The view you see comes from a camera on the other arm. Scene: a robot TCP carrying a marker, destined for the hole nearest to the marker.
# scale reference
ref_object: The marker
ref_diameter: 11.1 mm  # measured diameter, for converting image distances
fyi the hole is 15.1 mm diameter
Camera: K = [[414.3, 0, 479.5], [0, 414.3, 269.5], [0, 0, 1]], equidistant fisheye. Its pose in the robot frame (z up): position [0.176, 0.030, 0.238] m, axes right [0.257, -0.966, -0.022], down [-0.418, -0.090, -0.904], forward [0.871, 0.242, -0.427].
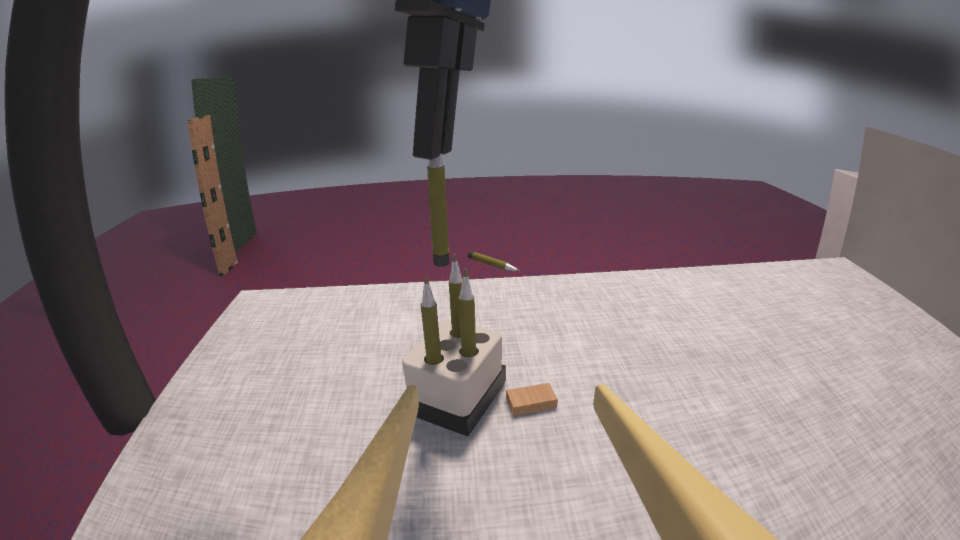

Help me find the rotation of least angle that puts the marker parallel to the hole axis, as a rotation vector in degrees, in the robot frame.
[0, 0, 0]

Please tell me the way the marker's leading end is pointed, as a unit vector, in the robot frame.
[0.00, 0.00, -1.00]

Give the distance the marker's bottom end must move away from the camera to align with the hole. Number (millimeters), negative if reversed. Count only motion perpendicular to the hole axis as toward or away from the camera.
+1.6

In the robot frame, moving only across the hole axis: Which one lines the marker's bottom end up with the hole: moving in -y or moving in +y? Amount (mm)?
+y, 1.0 mm
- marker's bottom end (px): [441, 264]
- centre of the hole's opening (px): [446, 345]
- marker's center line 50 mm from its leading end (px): [437, 193]
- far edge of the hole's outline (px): [446, 339]
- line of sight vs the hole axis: 54.6°
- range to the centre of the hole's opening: 31.9 cm
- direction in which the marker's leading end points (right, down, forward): [0.02, 0.91, 0.42]
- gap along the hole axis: 68.6 mm
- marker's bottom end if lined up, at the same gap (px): [440, 263]
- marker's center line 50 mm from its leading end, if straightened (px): [437, 193]
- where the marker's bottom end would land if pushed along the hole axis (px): [447, 346]
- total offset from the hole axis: 1.6 mm
